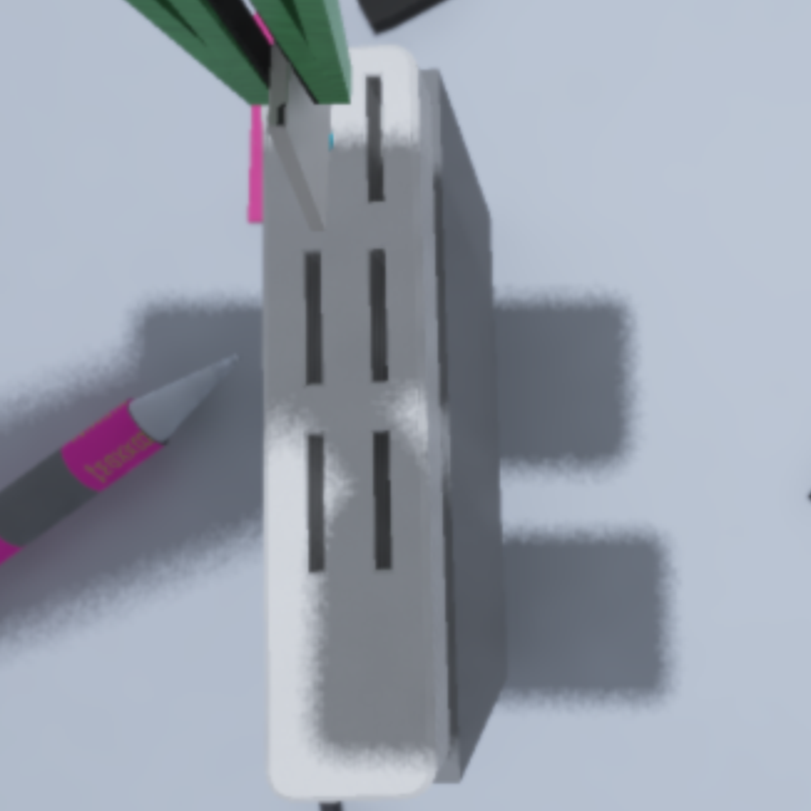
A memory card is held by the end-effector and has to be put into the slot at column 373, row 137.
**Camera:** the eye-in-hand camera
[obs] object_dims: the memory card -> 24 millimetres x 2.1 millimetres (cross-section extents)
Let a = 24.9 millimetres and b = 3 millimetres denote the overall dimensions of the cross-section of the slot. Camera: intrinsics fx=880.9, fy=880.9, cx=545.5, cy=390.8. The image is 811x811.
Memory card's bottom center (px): (322, 154)
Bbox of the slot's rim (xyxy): [364, 74, 383, 201]
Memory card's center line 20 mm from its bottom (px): (299, 83)
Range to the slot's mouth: 17.6 cm
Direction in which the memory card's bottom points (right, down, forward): [-0.11, 0.18, 0.98]
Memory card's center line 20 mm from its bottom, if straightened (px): (273, 93)
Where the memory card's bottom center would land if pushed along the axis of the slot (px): (378, 225)
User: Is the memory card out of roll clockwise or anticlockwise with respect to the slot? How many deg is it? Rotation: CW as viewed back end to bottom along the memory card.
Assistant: Clockwise, 3 degrees
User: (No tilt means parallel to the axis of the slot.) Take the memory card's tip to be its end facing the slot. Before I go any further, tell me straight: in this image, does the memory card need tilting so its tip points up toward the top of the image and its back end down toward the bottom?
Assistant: Yes
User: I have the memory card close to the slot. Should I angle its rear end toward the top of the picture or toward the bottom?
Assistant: Bottom
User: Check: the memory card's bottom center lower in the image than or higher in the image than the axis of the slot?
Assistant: Lower
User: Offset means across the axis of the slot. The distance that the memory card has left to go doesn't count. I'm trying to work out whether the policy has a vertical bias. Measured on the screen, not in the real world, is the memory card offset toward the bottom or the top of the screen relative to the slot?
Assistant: Bottom
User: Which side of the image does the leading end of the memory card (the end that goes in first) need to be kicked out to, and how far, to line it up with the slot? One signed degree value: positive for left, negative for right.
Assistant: -9°
